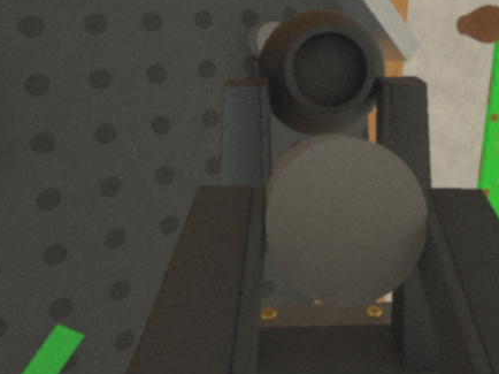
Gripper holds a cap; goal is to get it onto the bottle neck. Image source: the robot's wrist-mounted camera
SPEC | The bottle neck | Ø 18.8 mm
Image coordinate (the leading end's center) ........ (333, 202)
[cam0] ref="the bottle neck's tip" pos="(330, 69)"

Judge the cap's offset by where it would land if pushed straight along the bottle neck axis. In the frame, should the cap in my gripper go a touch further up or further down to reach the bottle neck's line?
up

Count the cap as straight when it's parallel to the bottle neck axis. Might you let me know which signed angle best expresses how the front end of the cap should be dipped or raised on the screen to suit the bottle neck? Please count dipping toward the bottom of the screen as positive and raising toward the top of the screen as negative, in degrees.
-4.0°

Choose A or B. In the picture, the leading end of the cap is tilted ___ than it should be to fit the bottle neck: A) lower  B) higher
A

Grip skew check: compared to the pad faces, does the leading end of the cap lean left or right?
Left

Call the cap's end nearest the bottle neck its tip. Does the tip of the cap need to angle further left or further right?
Further right

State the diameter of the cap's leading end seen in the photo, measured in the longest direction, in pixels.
139

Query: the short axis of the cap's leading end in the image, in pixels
134

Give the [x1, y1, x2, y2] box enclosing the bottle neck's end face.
[284, 23, 375, 114]

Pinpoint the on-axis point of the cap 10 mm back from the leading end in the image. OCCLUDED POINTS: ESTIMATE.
(342, 214)

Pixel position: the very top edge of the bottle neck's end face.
(330, 23)

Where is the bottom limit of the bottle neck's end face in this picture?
(330, 115)

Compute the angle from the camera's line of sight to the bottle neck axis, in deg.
4.4

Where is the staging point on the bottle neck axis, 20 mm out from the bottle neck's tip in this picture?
(338, 65)

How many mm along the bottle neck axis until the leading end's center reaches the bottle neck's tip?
Can't tell exactly when looking along the axis: about 5 to 16 mm. A side view would settle it.

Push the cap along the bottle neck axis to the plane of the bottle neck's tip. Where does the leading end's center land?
(327, 185)

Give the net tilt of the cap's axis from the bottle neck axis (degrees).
5.8
